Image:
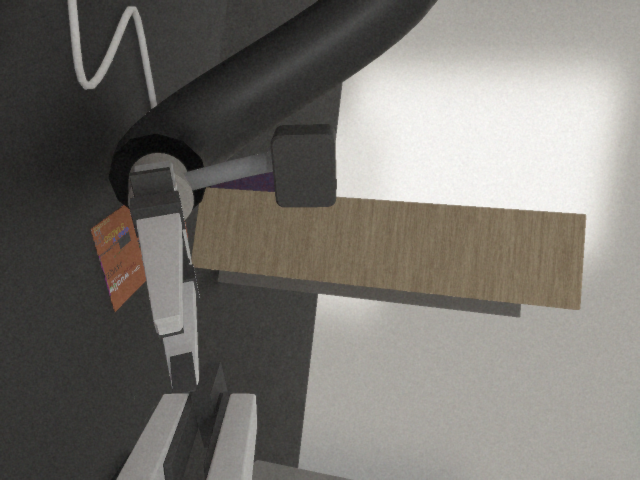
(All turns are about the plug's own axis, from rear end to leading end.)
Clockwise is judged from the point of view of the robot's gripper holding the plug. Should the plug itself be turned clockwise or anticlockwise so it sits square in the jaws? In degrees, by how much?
7 deg clockwise

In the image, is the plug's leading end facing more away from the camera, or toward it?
away
